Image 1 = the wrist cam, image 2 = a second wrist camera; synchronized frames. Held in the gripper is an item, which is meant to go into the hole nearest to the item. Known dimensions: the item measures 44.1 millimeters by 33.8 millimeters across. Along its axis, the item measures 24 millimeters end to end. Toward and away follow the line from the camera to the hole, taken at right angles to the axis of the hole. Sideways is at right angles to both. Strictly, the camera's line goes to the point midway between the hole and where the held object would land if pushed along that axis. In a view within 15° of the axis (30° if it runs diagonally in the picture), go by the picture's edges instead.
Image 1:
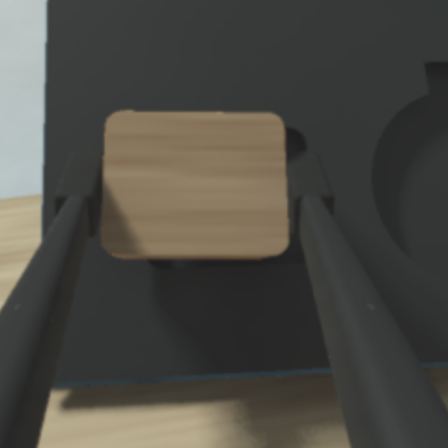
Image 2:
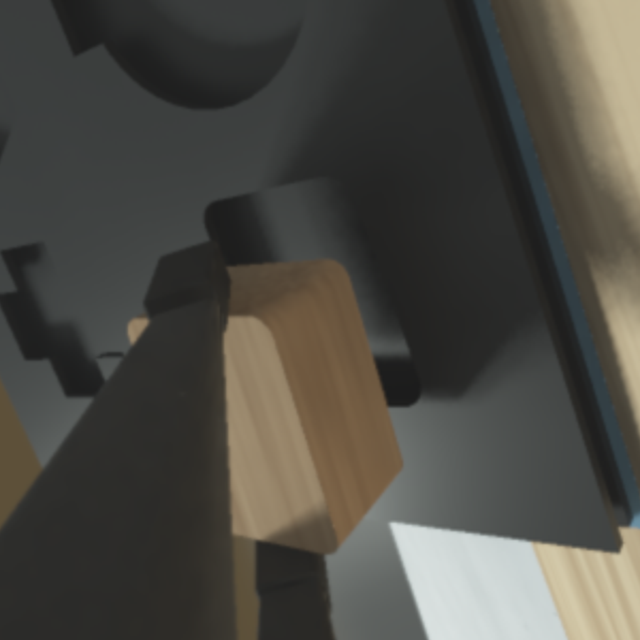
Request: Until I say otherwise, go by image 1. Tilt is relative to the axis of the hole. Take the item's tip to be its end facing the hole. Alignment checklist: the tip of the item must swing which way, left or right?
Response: right
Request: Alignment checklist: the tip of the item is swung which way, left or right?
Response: left
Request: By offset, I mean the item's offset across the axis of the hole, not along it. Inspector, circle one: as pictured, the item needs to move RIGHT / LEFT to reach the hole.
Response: Right
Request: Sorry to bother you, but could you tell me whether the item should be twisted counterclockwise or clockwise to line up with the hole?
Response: Counterclockwise
